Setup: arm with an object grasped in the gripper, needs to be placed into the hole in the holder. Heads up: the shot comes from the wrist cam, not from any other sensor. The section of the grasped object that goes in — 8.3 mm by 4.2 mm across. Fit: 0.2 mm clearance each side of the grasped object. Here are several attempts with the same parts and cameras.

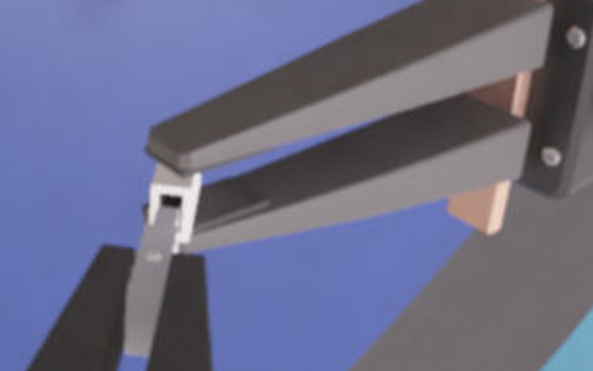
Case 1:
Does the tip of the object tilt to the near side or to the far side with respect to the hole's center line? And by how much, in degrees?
0.0 deg

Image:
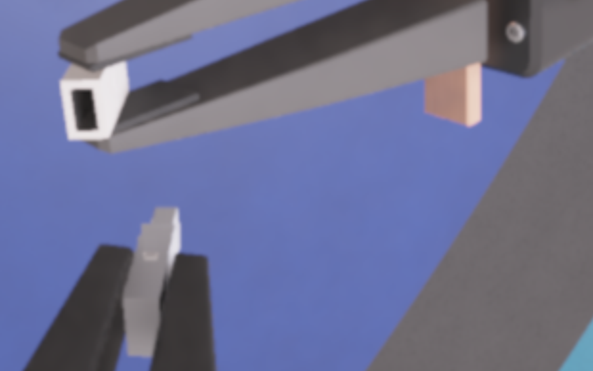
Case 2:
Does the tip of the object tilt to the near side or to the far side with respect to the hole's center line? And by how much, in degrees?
0.0 deg

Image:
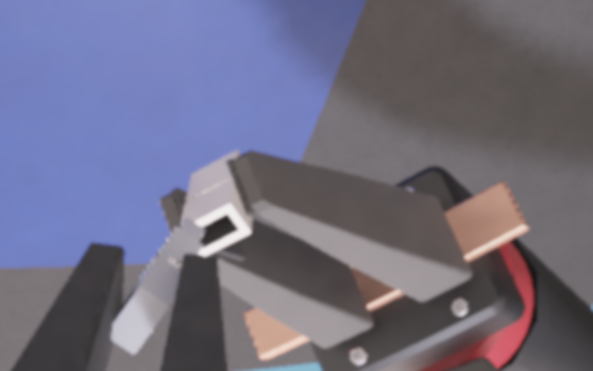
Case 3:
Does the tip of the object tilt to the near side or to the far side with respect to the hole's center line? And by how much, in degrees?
5.2 deg to the far side

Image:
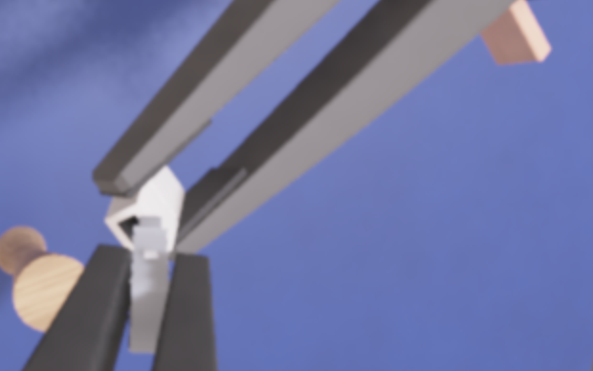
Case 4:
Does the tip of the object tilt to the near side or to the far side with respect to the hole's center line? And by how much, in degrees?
7.2 deg to the far side

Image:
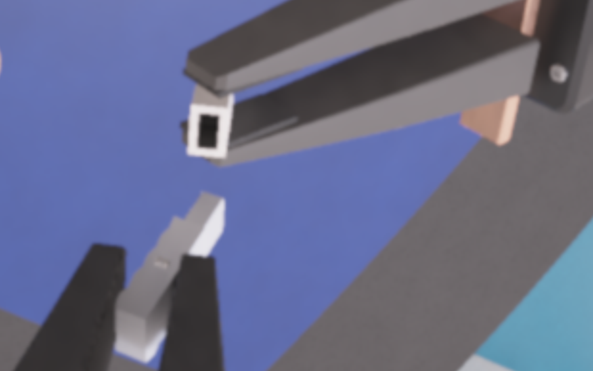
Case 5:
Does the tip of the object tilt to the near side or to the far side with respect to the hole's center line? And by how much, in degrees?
10.7 deg to the near side
